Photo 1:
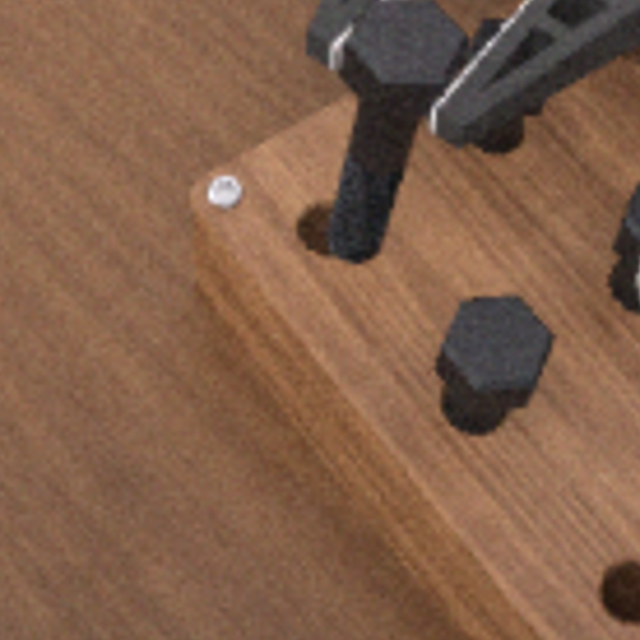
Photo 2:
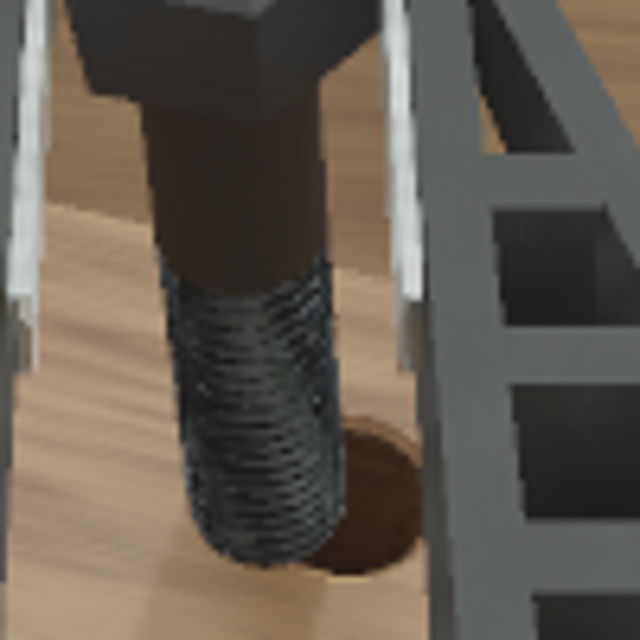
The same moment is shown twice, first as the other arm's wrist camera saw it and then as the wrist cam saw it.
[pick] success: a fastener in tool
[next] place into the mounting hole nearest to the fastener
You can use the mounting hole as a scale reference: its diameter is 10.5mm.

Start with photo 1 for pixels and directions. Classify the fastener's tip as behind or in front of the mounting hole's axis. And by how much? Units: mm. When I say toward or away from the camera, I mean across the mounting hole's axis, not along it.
In front, 2 mm
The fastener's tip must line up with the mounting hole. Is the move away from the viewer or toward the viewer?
Away
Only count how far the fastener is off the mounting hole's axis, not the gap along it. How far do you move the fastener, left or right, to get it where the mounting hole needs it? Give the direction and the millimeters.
5 mm left
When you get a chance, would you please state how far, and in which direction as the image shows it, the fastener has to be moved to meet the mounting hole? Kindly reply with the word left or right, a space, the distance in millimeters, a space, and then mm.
left 5 mm
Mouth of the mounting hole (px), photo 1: x=329, y=228
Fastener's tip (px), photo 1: x=353, y=240
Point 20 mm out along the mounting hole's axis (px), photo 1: x=337, y=164
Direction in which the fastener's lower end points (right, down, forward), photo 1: [-0.08, 0.57, 0.82]
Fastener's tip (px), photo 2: x=267, y=500
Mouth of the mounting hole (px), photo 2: x=345, y=495
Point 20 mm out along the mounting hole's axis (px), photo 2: x=351, y=297
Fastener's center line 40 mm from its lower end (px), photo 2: x=228, y=90
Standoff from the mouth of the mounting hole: 0 mm
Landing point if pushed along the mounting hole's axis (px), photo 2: x=267, y=504
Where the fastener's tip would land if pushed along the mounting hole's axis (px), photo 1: x=353, y=241
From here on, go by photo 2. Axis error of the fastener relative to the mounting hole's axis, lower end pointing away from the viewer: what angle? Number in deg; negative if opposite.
2
